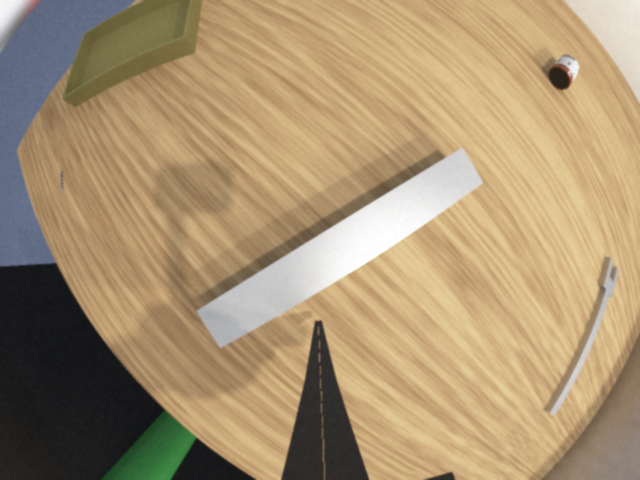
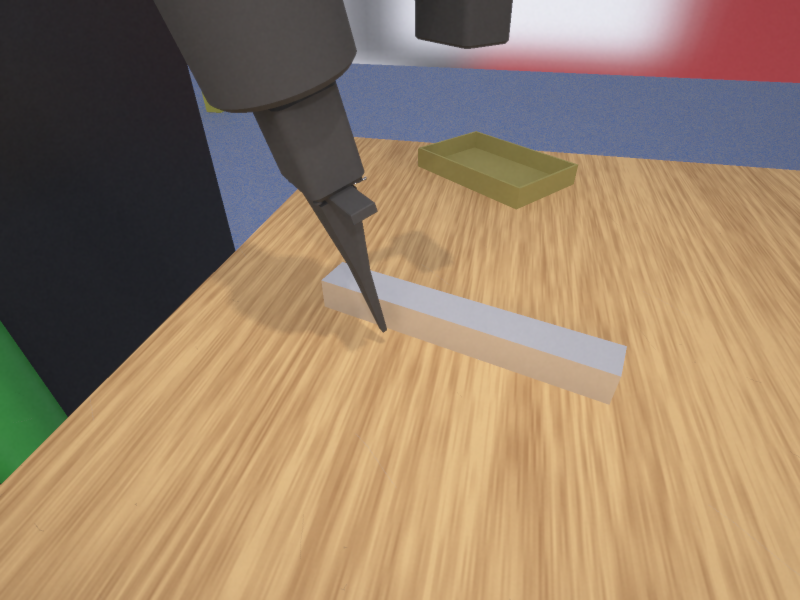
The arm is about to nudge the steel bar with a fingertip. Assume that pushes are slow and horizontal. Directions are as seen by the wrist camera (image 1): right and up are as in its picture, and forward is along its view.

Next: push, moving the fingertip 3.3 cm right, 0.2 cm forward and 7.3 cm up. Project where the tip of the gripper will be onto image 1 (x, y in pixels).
(366, 216)

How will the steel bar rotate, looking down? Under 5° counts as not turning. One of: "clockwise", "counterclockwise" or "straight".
straight
